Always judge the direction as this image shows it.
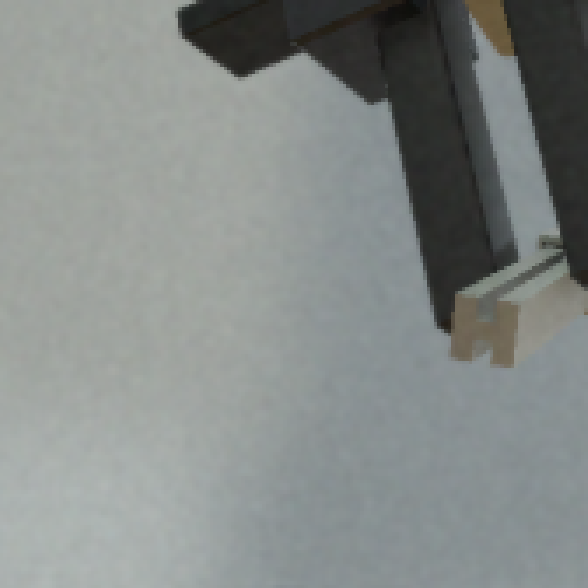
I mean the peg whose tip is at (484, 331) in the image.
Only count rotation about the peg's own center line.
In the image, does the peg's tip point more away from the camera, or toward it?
Toward

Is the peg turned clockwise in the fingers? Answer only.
Yes
